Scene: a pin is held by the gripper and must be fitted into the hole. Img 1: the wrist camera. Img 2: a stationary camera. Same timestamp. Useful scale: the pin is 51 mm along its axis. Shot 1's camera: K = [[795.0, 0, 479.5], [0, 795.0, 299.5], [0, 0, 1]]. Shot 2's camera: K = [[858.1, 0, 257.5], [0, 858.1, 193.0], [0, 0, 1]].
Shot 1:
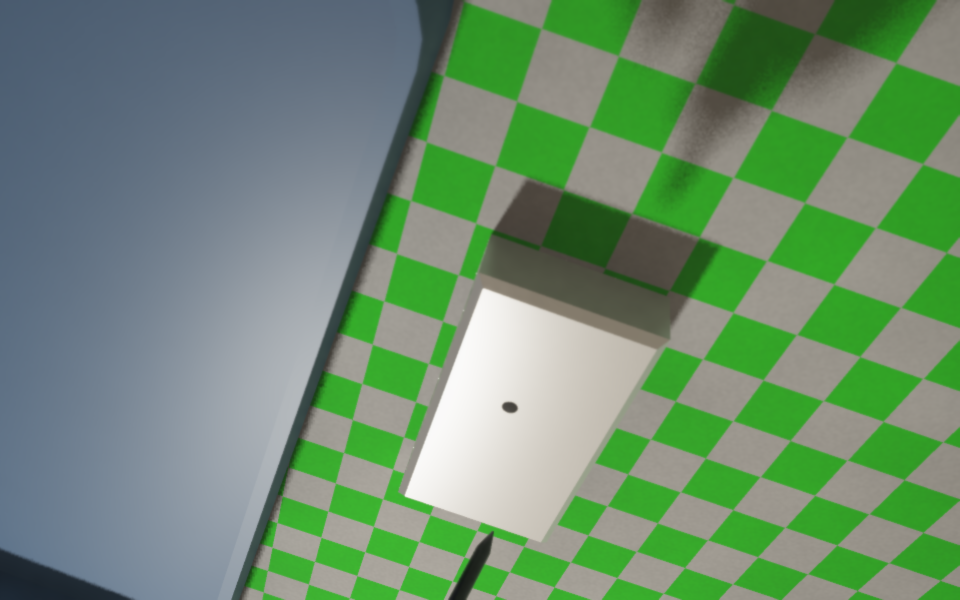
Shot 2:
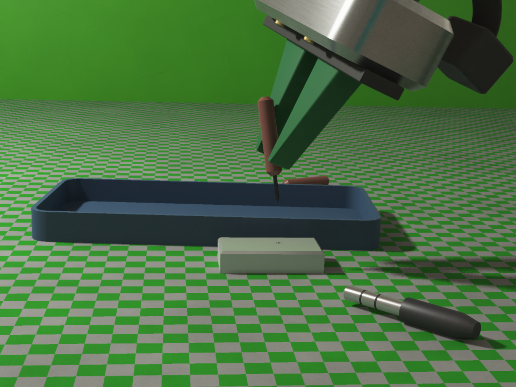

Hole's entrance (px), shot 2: (278, 242)
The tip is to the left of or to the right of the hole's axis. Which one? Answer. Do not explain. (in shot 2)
Left
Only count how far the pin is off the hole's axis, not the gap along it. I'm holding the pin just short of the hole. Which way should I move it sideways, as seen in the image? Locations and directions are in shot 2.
Right.
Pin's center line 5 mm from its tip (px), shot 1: (475, 564)
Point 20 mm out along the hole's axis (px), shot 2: (279, 202)
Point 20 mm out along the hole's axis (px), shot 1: (485, 519)
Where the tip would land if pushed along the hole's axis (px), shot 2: (276, 243)
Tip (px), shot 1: (493, 531)
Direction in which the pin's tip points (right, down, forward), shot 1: [0.43, -0.60, 0.67]
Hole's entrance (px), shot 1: (509, 407)
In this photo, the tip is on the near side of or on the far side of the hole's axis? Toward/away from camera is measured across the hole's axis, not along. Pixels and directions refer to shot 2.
Near side
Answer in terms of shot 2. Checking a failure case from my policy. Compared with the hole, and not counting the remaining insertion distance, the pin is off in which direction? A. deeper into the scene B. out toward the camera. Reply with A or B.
B
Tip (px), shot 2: (278, 202)
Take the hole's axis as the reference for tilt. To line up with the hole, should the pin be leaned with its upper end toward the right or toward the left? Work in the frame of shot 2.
Its upper end should be leaned toward the right.
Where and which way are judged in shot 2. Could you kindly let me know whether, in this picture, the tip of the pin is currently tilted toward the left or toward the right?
The tip is tilted toward the right.
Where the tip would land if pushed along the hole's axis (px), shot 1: (517, 415)
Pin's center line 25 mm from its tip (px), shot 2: (271, 151)
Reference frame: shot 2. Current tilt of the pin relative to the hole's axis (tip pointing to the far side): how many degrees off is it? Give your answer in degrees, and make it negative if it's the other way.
-12.4
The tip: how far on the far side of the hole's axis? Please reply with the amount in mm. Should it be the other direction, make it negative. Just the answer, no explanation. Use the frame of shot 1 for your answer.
1
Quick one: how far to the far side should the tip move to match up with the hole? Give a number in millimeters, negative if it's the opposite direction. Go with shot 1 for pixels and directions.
-1
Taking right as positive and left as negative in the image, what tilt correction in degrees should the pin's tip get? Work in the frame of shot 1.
-14.3°
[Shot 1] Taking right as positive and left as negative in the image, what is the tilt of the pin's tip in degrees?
14.3°
